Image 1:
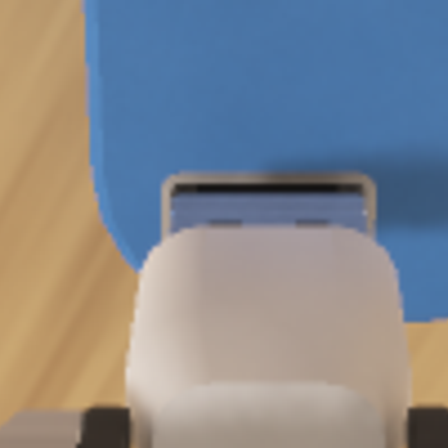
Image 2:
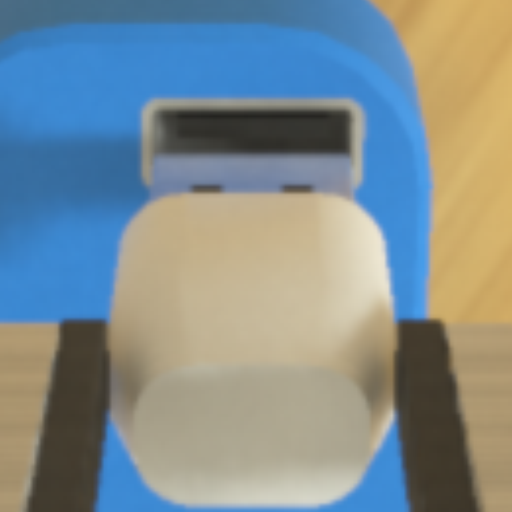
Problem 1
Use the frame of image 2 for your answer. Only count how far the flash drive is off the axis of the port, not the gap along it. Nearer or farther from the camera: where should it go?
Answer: nearer
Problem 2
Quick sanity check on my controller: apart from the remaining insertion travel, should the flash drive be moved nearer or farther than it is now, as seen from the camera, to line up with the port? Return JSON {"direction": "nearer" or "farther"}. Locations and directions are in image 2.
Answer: {"direction": "nearer"}
